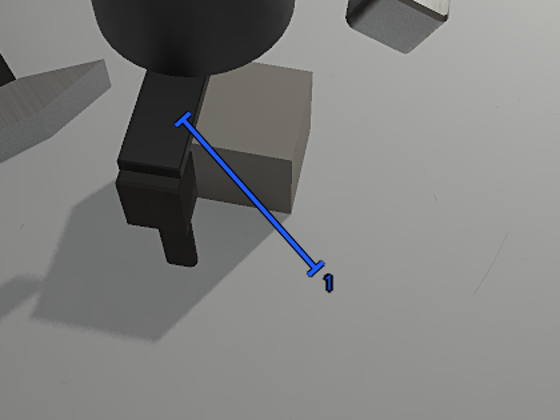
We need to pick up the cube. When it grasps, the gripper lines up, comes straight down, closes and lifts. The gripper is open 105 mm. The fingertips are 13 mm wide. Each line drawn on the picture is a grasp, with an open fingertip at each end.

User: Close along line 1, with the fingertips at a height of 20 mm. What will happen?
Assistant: It slips out as the fingers close.
